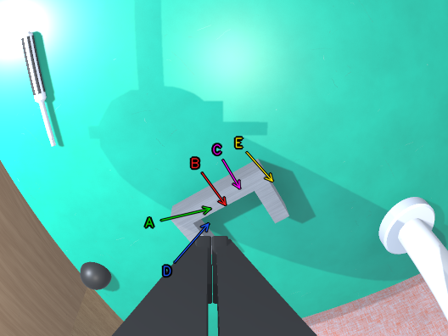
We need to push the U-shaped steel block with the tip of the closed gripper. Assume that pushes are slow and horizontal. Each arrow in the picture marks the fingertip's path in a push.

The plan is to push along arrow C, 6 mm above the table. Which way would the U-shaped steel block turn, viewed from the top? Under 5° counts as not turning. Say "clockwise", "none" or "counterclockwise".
clockwise
